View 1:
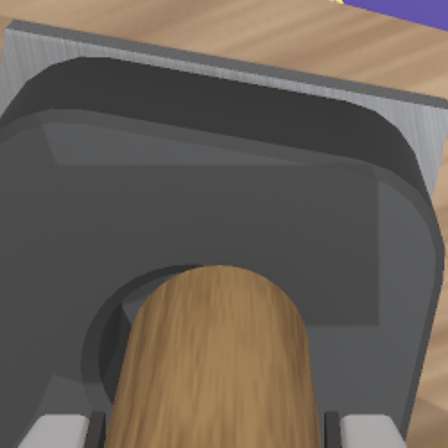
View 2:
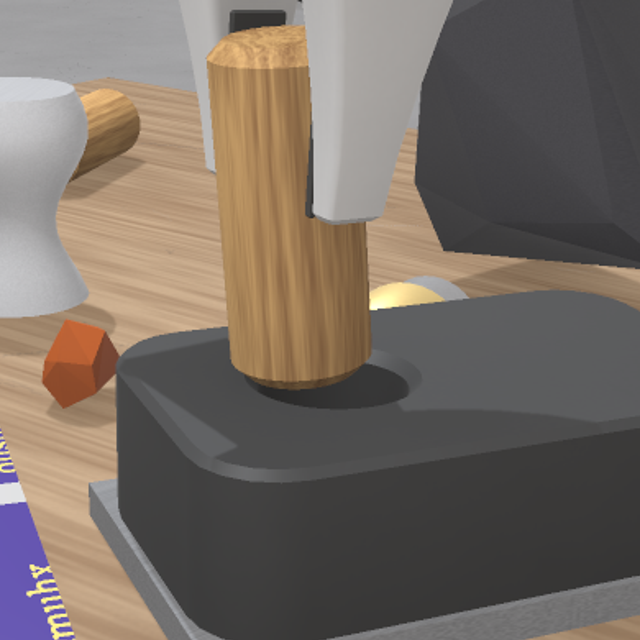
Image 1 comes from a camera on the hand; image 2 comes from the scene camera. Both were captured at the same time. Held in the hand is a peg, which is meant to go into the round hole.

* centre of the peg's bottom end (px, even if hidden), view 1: (218, 345)
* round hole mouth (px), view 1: (192, 368)
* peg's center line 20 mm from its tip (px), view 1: (214, 432)
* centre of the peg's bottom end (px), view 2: (302, 367)
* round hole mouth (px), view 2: (333, 375)
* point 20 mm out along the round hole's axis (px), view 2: (337, 229)
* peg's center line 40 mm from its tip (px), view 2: (283, 69)
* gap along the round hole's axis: 0.8 mm
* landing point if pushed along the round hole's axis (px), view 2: (302, 372)
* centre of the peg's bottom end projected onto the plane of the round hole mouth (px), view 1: (219, 341)

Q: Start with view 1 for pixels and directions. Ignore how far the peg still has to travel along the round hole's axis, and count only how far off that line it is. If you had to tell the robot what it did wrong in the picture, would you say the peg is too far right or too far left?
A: I'd say it's too far right.

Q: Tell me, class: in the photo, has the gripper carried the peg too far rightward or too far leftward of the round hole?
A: It has carried it too far rightward.

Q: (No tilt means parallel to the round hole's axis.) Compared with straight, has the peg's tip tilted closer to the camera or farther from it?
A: Farther from the camera.

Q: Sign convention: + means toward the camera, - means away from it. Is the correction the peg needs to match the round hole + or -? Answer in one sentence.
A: The correction is -.

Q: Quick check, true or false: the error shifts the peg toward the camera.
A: True

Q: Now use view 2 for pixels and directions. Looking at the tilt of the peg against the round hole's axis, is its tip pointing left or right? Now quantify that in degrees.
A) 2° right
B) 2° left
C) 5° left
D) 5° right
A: D

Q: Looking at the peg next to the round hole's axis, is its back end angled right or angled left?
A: left
